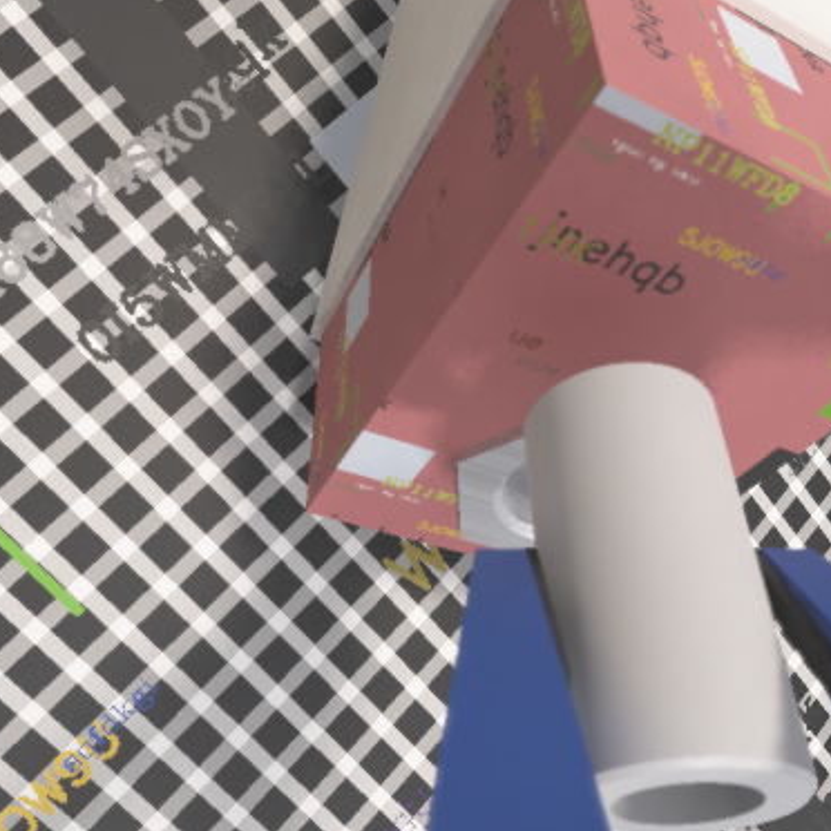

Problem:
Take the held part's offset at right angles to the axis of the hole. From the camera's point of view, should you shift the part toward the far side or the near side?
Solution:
The far side
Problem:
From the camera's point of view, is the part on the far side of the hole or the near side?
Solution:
The near side
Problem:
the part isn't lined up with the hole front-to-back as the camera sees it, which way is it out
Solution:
forward, toward the camera
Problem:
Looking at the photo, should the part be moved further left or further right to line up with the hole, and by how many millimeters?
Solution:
Further left, 8.9 mm
